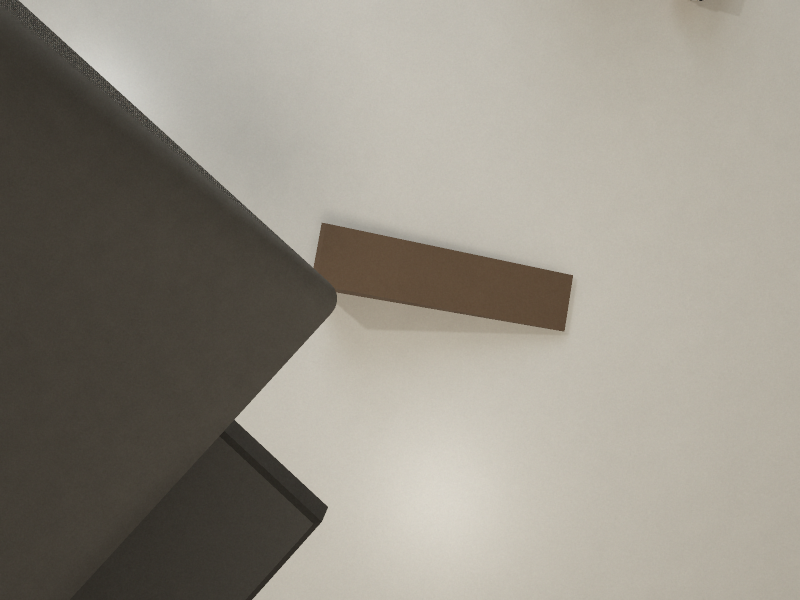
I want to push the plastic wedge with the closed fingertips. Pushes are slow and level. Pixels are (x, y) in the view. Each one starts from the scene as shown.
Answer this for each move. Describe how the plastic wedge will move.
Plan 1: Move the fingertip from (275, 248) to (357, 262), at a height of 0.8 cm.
It slides along with almost no turn.
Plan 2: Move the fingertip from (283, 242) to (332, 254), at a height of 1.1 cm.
It slides along with almost no turn.
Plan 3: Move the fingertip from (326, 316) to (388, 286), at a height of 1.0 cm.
It slides, and turns clockwise by about 10° (seen from above).
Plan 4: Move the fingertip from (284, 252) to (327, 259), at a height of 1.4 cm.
It slides along with almost no turn.
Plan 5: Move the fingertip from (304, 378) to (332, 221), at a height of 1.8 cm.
It slides, and turns clockwise by about 30° (seen from above).
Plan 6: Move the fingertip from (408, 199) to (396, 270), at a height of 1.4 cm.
It slides, and turns counterclockwise by about 15° (seen from above).
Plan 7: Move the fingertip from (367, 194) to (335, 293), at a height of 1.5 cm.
It slides, and turns counterclockwise by about 30° (seen from above).
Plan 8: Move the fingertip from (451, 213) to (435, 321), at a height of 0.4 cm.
It slides, and turns clockwise by about 40° (seen from above).
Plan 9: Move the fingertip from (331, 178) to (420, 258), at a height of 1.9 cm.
It slides along with almost no turn.
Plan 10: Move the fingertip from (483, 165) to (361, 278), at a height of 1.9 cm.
It slides, and turns counterclockwise by about 20° (seen from above).
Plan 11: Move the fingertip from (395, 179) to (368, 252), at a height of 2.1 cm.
It slides, and turns counterclockwise by about 10° (seen from above).
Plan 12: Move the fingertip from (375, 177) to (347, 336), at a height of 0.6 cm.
It slides, and turns counterclockwise by about 45° (seen from above).
